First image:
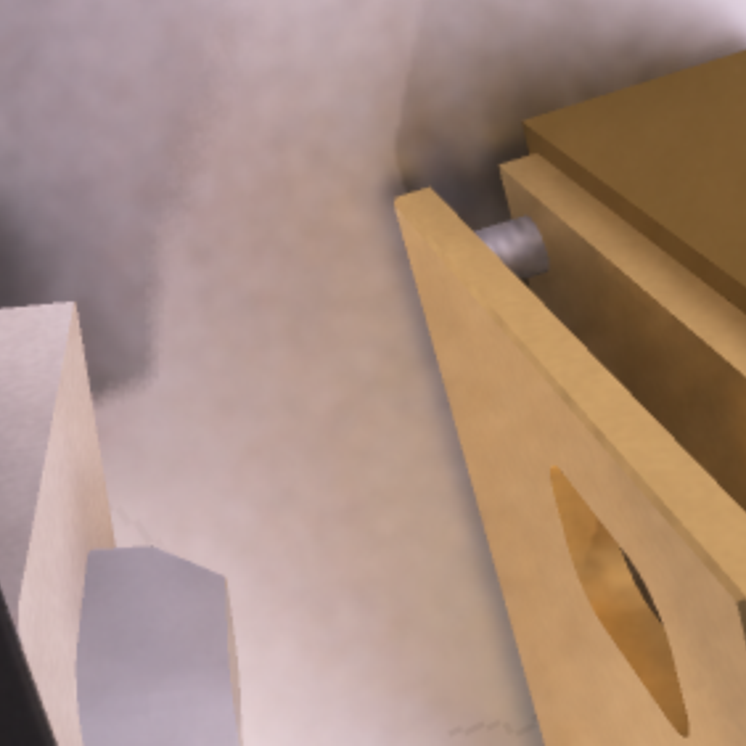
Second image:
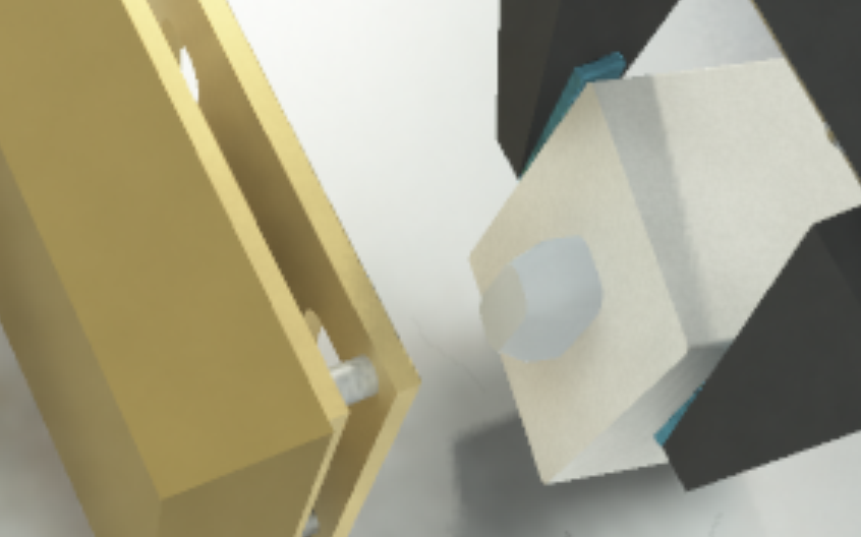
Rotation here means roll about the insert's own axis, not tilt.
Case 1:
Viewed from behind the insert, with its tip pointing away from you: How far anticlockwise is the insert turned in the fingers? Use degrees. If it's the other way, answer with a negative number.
1
